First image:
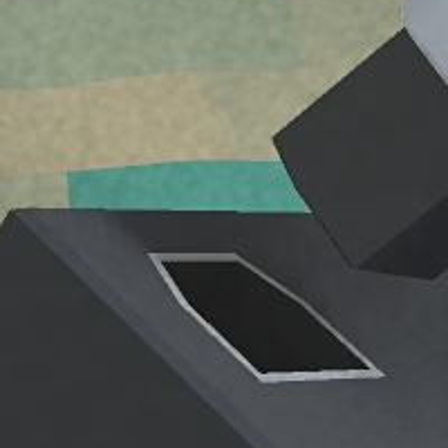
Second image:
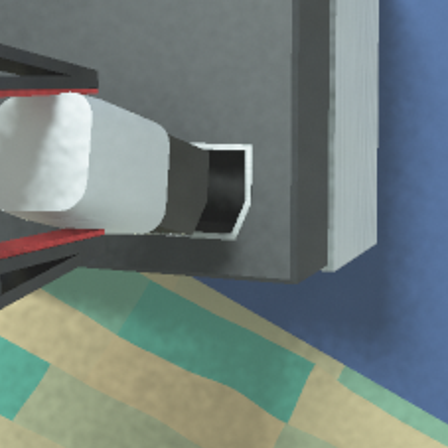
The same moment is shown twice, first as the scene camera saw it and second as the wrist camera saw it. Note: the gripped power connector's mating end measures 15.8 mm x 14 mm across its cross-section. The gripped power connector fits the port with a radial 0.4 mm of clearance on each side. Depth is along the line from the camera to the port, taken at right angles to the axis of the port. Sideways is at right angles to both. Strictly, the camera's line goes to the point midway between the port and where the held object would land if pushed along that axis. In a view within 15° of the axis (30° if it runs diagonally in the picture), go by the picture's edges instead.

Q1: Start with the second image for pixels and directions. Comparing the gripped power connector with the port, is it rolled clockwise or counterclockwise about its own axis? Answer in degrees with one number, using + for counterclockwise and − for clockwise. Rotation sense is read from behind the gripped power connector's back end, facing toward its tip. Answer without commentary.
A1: 3
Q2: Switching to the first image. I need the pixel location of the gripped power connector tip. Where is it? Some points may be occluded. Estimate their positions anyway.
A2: [344, 210]
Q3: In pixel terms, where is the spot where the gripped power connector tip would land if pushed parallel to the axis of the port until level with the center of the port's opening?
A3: [273, 317]
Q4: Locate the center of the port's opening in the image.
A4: [256, 315]
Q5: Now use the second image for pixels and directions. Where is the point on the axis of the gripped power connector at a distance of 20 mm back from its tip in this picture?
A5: [104, 173]
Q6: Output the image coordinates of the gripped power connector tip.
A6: [166, 194]
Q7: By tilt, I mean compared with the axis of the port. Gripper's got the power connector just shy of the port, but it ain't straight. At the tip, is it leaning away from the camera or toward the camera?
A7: Toward
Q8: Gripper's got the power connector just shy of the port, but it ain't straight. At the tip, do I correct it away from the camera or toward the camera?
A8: Away
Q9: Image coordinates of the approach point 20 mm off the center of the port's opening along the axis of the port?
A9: [159, 201]
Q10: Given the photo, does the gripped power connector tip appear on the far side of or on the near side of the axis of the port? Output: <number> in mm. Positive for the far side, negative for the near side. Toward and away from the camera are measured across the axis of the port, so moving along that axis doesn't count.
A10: 1.9
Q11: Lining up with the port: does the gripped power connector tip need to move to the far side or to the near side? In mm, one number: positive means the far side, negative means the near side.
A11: -1.9
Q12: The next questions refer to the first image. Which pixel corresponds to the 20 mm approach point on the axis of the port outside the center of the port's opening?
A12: [380, 128]
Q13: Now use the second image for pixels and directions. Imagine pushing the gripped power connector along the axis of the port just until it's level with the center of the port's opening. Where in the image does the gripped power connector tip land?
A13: [189, 188]
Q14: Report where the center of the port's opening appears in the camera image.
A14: [200, 190]
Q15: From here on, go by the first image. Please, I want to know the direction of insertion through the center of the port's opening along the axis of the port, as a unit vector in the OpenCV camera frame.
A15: [-0.43, 0.82, 0.38]
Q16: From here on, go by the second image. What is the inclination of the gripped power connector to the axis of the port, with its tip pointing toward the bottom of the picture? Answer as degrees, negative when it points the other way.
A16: 16
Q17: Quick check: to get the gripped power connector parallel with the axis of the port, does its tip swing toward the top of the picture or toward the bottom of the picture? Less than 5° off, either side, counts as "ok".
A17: up
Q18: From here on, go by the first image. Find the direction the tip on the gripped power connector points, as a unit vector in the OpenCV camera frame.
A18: [-0.64, 0.64, 0.41]
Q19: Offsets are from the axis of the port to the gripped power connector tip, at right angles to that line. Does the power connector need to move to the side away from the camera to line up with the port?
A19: No
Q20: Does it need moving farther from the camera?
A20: No.
